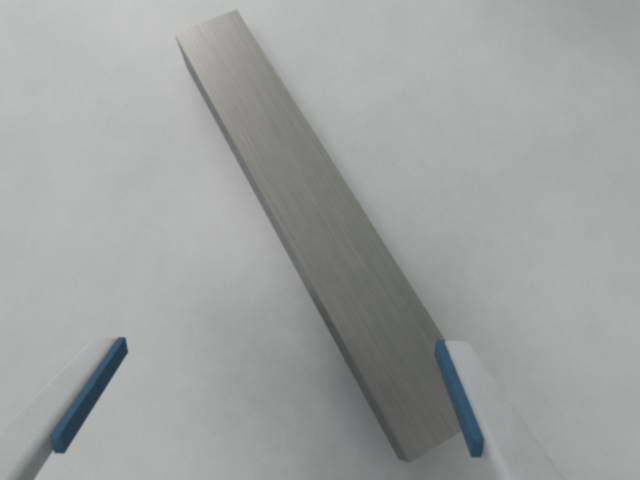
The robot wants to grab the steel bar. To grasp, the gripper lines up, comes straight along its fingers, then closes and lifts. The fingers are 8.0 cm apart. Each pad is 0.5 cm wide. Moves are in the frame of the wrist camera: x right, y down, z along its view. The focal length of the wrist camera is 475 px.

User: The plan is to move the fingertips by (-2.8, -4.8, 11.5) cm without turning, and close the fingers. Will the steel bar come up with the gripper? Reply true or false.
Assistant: false

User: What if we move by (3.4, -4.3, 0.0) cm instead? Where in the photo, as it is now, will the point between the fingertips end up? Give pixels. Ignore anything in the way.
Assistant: (412, 181)

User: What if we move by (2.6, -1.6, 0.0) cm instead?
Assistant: (379, 285)
